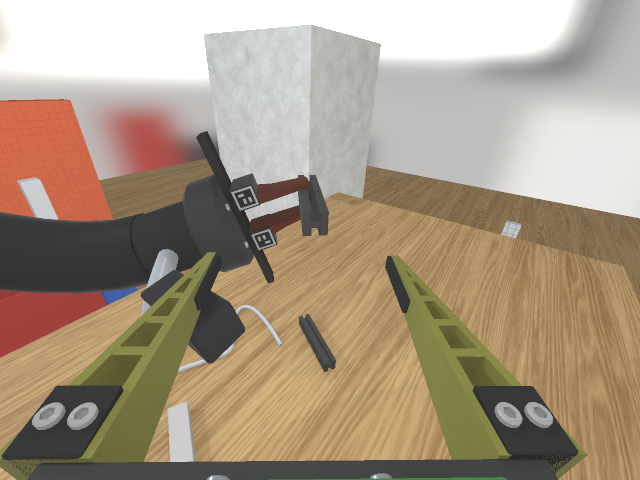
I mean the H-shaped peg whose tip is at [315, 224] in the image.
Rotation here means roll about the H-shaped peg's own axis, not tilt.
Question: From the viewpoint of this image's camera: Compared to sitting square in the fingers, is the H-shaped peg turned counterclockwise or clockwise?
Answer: clockwise

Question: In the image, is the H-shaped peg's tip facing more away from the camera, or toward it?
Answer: toward

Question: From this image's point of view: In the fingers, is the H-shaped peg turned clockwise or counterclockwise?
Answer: clockwise
